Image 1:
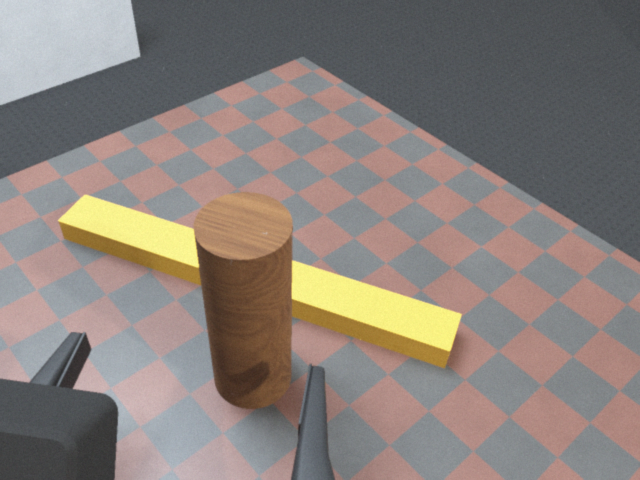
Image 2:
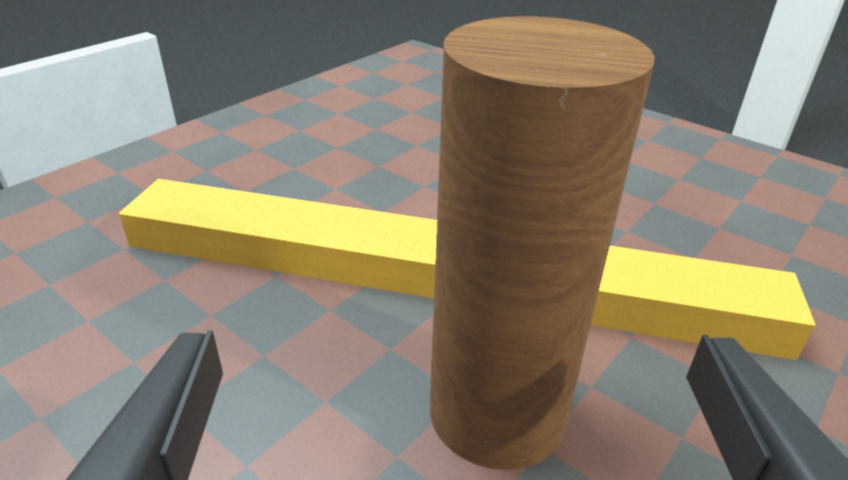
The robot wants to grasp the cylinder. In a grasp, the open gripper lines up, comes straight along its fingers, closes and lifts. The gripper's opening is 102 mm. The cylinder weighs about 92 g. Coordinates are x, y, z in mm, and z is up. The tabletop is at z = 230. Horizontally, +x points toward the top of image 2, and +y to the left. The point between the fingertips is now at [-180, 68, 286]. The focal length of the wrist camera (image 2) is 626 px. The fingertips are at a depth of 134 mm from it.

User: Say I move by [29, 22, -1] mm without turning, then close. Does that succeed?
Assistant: No.

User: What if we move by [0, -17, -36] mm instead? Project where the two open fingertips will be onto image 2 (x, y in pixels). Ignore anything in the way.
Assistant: [314, 456] and [723, 458]

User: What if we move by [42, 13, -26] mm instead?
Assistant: [228, 310] and [576, 314]

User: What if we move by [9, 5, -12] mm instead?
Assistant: [216, 360] and [645, 363]

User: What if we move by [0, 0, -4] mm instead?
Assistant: [221, 365] and [688, 369]

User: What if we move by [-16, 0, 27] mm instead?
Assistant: [165, 307] and [769, 312]
